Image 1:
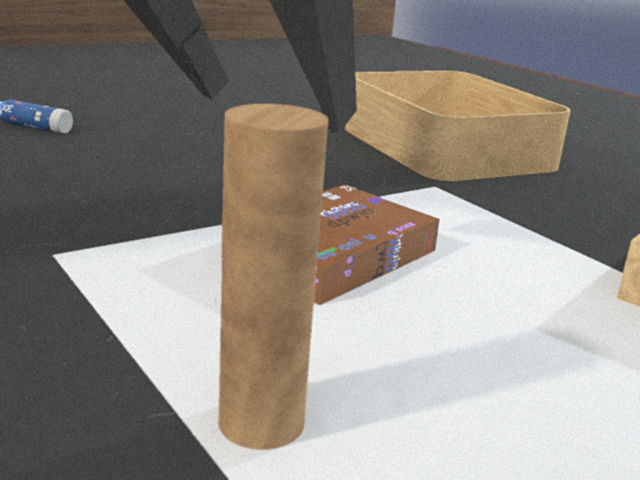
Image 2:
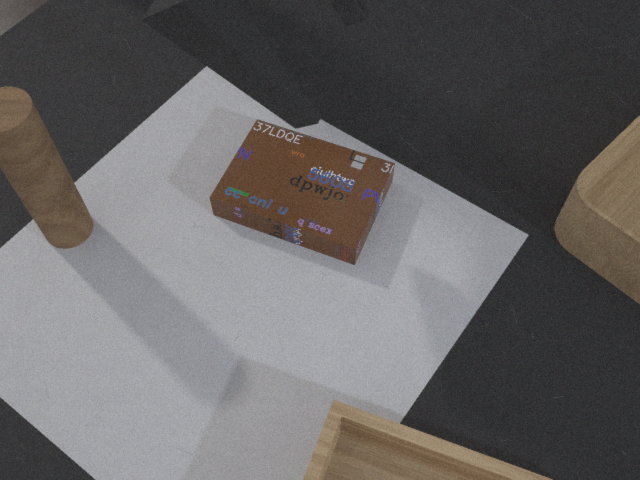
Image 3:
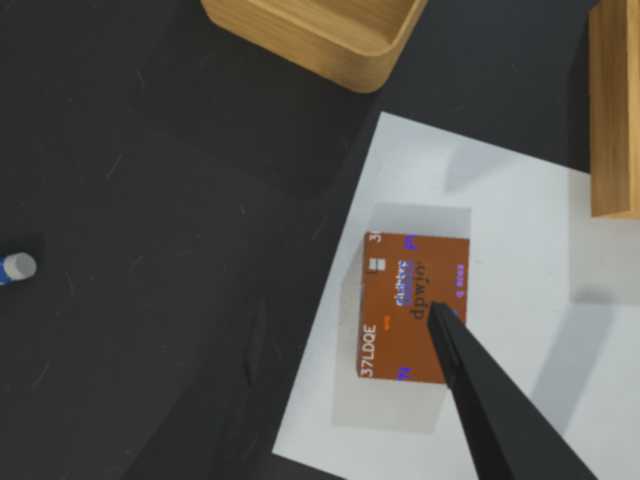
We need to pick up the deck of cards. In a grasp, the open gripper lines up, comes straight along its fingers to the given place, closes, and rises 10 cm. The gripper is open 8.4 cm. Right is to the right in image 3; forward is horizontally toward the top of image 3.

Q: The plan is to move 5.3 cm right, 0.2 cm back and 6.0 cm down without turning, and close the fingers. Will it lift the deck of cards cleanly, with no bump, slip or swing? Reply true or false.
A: true

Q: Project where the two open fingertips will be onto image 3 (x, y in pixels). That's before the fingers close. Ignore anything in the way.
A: [357, 300] and [479, 302]

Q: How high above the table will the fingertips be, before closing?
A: 1.1 cm

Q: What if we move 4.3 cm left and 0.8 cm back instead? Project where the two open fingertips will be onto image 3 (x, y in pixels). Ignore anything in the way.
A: [183, 324] and [344, 327]

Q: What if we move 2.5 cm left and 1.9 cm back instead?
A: [218, 346] and [380, 349]
